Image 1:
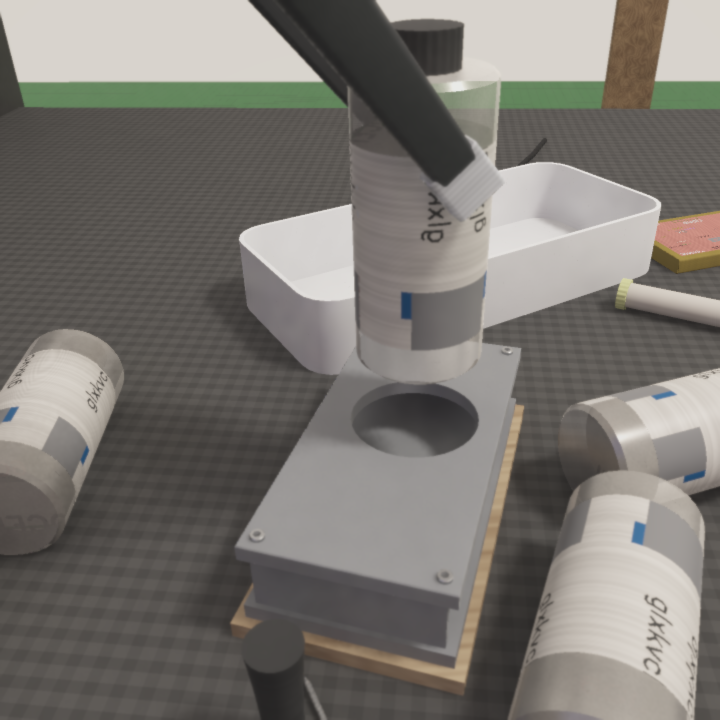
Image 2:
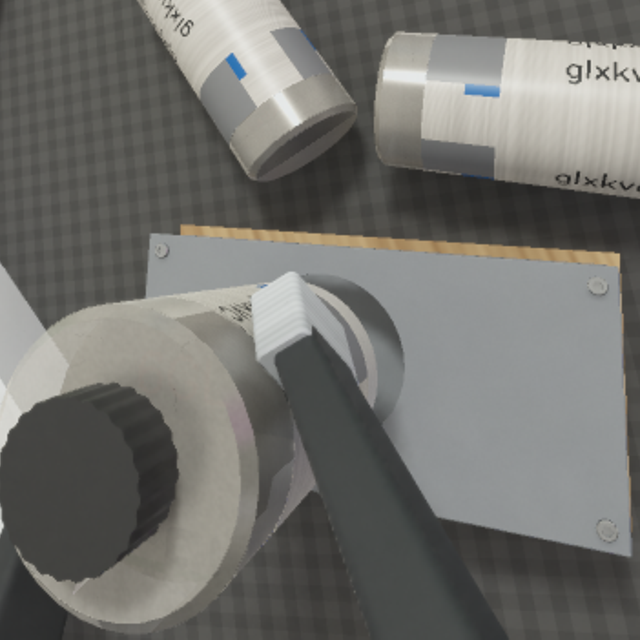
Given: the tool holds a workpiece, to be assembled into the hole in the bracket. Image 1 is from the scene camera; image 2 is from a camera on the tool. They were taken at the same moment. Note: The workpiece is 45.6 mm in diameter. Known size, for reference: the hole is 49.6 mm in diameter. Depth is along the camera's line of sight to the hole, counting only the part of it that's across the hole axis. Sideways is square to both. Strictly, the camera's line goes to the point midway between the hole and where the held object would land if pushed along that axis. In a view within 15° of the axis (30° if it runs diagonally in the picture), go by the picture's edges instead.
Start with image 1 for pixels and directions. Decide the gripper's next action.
It's lined up and straight, so guide it straight in.
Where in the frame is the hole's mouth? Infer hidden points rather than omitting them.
(414, 416)
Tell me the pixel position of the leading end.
(418, 352)
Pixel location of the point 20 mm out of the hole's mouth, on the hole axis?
(415, 373)
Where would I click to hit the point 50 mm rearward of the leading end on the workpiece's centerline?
(420, 224)
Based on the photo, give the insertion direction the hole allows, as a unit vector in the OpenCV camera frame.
[0.03, 0.85, 0.53]
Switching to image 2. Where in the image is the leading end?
(293, 367)
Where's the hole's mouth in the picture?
(321, 357)
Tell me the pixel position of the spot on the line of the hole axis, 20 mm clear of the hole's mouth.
(304, 366)
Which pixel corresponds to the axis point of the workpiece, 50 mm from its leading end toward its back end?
(228, 401)
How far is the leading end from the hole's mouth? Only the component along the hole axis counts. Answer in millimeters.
28.9 mm
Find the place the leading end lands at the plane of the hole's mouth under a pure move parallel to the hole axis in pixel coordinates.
(320, 353)
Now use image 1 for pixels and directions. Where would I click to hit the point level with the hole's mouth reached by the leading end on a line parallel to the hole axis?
(417, 416)
